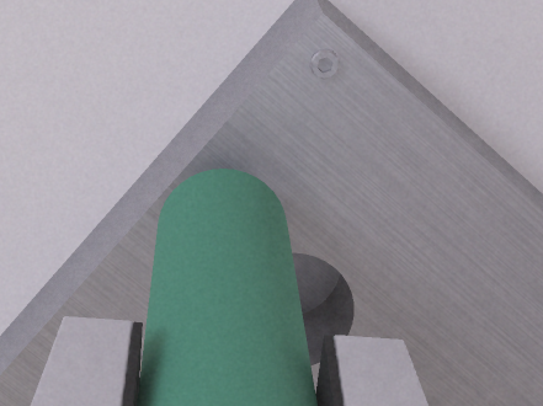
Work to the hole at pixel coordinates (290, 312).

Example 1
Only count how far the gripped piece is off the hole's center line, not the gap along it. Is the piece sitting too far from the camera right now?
No

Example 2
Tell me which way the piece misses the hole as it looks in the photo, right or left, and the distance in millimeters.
Left, 9.9 millimeters

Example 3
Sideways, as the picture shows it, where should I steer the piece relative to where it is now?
Further right
